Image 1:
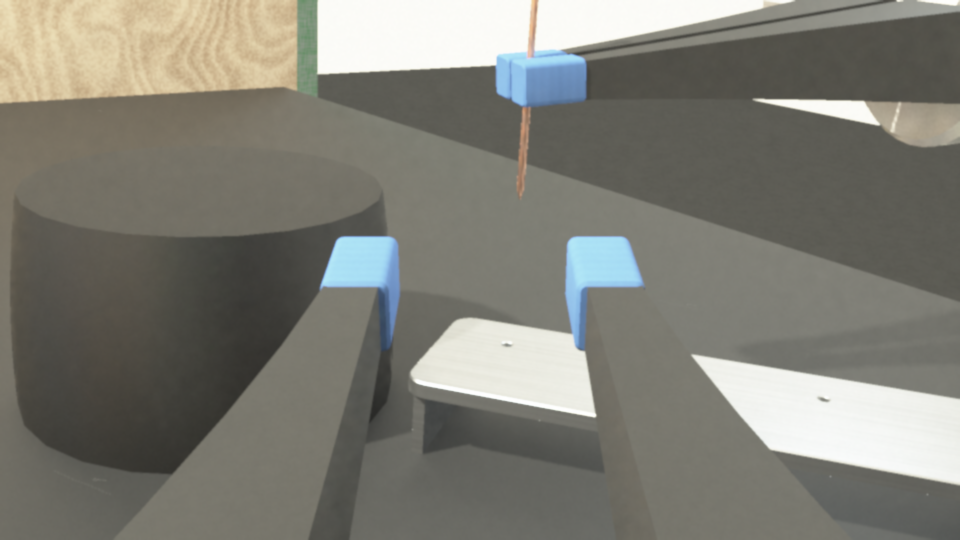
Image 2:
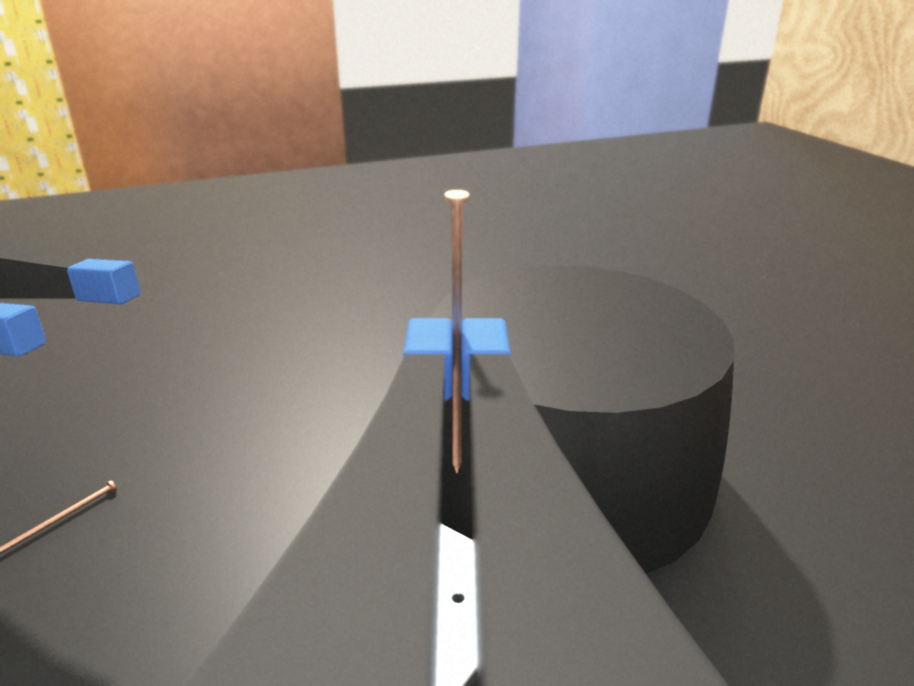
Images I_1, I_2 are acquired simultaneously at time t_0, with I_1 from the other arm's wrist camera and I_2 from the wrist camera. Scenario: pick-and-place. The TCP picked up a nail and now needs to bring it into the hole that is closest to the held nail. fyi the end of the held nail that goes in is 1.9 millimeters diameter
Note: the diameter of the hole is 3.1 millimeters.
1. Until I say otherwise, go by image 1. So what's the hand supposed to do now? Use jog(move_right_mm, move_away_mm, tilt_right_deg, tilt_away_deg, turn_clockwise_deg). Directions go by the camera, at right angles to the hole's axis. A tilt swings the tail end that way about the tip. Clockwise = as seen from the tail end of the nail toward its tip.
jog(-0.4, 0.2, 0, 0, 0)
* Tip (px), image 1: (519, 199)
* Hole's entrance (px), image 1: (507, 344)
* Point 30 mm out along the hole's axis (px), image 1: (515, 238)
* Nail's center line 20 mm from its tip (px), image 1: (525, 122)
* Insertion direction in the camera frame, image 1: [-0.06, 0.94, 0.33]
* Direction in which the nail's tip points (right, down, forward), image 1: [-0.06, 0.94, 0.33]
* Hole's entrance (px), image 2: (458, 597)
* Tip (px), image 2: (456, 472)
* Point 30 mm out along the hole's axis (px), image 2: (458, 507)
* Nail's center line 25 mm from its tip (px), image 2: (456, 377)
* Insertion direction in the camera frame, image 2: [0.00, 0.87, 0.50]
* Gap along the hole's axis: 41 mm
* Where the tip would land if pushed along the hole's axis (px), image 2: (456, 598)
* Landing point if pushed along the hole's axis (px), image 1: (508, 344)
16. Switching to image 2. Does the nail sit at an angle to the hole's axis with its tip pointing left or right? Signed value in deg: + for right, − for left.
0
